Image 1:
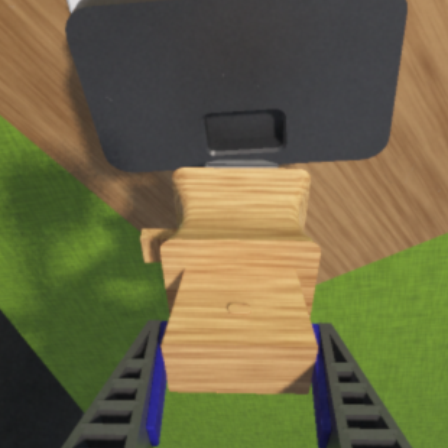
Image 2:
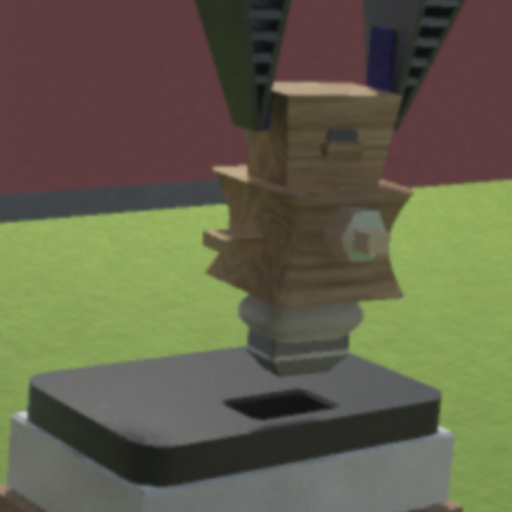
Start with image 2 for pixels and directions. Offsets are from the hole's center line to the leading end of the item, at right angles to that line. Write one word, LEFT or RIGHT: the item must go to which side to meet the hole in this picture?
LEFT

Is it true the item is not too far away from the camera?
Yes

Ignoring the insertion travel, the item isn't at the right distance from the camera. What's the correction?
Move it farther from the camera.
